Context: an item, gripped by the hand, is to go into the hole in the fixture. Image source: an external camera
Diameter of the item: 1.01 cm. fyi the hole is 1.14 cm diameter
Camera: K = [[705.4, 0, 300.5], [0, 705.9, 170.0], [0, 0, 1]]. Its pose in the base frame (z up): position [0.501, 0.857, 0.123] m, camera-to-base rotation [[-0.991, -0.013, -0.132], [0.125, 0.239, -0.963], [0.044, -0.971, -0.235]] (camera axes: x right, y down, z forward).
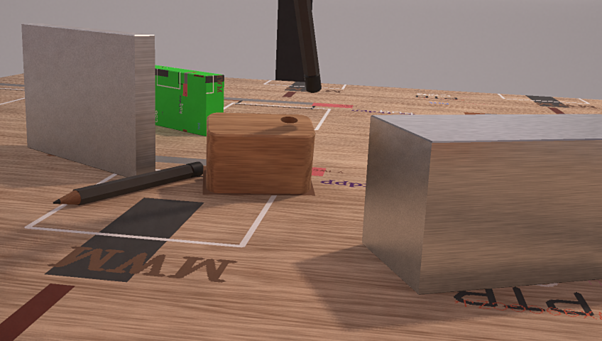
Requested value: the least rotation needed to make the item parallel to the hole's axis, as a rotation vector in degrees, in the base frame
[1, -12, 3]
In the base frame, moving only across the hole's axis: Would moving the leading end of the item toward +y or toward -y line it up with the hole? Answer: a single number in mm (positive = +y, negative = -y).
-0.7
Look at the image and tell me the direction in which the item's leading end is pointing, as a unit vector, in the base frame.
[-0.21, -0.25, -0.95]
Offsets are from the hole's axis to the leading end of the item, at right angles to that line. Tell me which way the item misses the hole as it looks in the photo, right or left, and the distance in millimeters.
Right, 14.6 millimeters
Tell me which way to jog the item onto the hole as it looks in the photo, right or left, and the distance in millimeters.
Left, 14.6 millimeters
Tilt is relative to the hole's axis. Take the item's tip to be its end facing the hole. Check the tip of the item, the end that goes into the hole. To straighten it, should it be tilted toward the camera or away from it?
Toward the camera
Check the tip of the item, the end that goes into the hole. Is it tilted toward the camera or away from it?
Away from it
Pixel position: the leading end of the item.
(314, 90)
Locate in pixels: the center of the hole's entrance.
(289, 119)
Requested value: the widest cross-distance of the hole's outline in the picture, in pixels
17 px
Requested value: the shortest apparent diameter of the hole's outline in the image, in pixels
7 px
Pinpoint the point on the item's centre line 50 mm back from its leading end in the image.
(304, 14)
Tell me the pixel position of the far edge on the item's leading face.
(314, 87)
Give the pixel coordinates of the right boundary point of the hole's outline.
(297, 120)
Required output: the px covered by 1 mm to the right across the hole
1.5
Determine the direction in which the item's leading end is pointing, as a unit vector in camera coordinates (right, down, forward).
[0.13, 0.86, 0.49]
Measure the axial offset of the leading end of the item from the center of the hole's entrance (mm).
21.3 mm
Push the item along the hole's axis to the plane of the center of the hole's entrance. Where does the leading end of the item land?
(311, 120)
